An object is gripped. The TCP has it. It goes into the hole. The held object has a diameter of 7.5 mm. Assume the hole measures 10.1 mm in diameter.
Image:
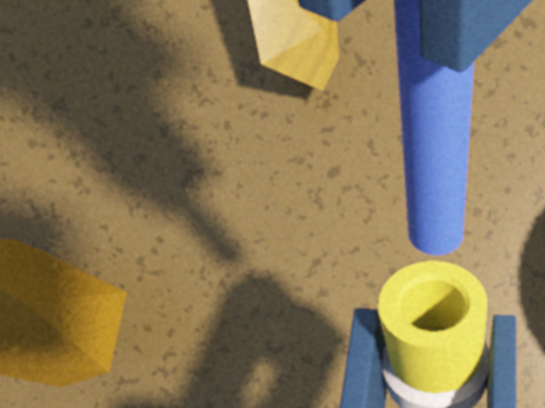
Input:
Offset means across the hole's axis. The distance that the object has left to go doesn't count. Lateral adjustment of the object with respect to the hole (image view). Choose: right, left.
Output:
Left
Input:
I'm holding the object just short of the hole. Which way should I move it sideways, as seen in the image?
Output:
Left.
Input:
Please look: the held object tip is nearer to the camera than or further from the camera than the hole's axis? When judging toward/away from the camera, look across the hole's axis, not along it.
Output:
Further
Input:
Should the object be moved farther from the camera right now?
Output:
No
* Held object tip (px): [435, 234]
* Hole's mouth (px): [433, 302]
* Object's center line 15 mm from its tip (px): [435, 139]
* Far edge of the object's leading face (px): [434, 214]
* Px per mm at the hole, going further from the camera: 5.2
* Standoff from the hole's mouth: 12 mm
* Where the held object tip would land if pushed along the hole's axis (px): [437, 288]
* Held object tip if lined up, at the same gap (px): [430, 248]
